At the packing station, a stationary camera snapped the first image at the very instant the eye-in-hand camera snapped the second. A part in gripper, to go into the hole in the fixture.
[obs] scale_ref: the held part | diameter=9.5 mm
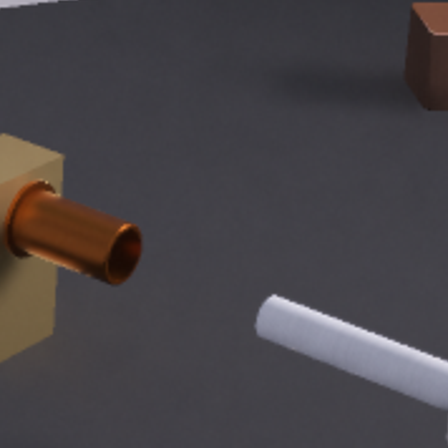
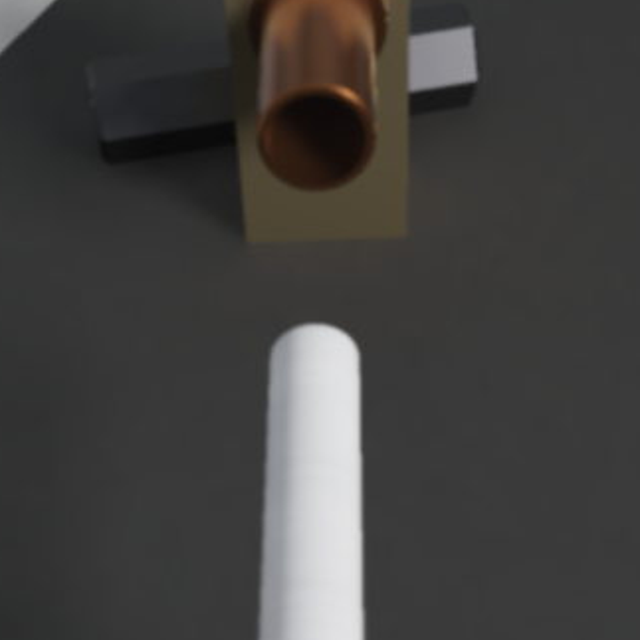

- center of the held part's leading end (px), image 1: (268, 316)
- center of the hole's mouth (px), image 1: (124, 255)
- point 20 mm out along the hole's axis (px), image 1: (196, 282)
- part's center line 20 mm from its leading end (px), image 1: (345, 346)
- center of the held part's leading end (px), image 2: (314, 360)
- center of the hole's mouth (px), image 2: (316, 140)
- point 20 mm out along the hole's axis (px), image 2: (315, 240)
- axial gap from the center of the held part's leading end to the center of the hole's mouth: 39.4 mm
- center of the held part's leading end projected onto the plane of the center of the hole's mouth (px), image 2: (316, 150)
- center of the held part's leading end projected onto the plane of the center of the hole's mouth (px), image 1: (124, 260)

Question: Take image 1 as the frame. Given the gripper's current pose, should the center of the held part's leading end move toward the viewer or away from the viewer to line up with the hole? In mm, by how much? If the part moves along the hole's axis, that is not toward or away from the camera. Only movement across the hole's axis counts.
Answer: 0.7 mm toward

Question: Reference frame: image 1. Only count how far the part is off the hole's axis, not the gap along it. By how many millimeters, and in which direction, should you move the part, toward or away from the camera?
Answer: 0.7 mm toward the camera

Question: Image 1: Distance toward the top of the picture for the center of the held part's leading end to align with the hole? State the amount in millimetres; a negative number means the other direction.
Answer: 1.2

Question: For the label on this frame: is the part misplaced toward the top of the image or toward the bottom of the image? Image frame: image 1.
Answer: Bottom

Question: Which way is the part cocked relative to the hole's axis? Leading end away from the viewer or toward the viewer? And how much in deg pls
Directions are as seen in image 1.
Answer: 0°

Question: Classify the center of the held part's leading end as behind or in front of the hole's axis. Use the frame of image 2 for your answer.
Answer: behind

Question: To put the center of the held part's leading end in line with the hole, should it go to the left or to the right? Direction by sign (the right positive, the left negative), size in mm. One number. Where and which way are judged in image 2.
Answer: -0.1

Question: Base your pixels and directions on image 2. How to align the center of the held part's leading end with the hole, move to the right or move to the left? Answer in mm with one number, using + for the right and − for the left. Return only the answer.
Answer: -0.1
